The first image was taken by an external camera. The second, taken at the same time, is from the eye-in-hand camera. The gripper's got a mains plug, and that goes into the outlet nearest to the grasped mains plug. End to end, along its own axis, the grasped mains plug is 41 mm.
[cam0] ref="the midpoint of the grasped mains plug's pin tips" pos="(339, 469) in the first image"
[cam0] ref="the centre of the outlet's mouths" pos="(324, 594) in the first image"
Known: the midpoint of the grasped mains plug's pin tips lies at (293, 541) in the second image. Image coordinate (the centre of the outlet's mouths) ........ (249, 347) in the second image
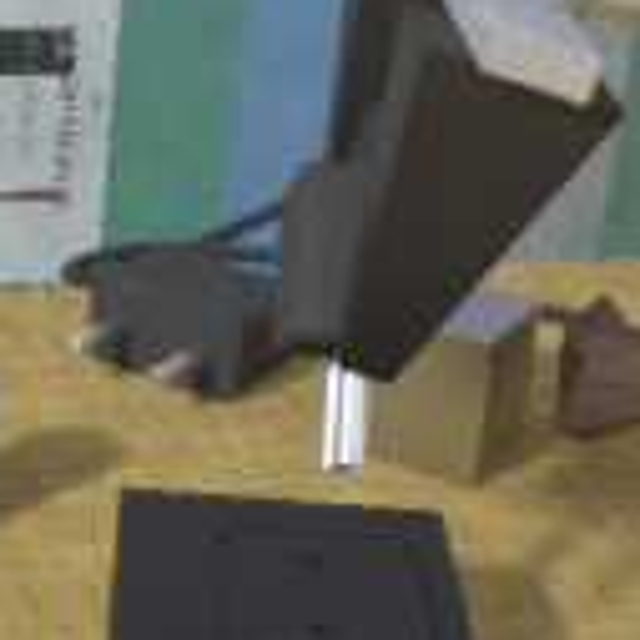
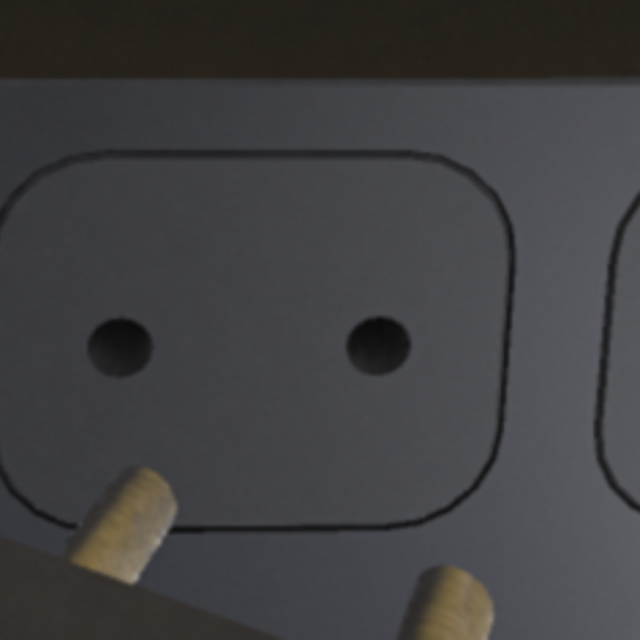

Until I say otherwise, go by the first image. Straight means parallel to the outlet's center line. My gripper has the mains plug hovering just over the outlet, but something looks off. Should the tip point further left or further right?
Further left.
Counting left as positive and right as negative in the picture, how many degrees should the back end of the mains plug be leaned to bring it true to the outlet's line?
-4°
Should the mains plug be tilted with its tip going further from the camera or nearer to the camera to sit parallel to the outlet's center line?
Further
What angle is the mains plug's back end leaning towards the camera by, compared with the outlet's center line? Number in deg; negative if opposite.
-27
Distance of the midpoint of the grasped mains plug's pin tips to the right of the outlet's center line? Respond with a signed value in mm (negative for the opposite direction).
0
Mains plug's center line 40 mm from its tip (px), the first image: (356, 189)
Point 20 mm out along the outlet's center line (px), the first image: (340, 469)
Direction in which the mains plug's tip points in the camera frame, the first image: [-0.07, 0.99, -0.15]
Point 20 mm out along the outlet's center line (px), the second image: (293, 539)
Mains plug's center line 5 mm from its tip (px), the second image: (264, 598)
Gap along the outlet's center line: 20 mm
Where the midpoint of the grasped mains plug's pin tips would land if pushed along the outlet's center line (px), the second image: (249, 348)
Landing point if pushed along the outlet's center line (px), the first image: (323, 594)
